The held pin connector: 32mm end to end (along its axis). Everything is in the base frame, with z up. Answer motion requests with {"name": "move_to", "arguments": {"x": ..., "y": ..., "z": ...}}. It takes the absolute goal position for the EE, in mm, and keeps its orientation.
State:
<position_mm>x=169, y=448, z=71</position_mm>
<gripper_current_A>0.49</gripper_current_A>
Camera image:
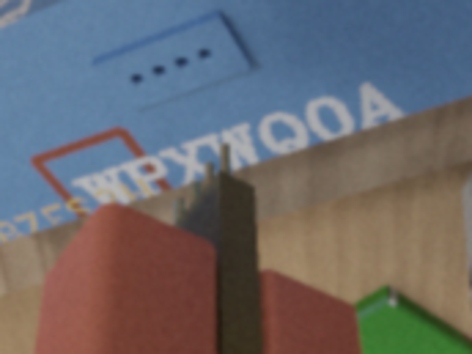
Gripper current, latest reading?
0.49 A
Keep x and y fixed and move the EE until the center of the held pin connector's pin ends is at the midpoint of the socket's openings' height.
{"name": "move_to", "arguments": {"x": 169, "y": 448, "z": 57}}
